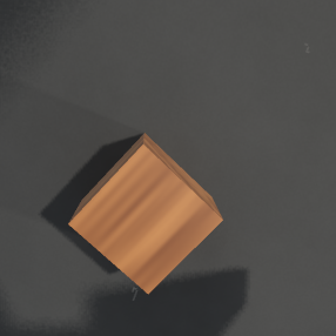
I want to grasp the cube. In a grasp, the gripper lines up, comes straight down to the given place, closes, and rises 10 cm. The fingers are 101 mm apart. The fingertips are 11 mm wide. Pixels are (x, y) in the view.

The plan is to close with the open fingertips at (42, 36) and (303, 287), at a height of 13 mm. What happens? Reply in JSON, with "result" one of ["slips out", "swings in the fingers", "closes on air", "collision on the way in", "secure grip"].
{"result": "secure grip"}
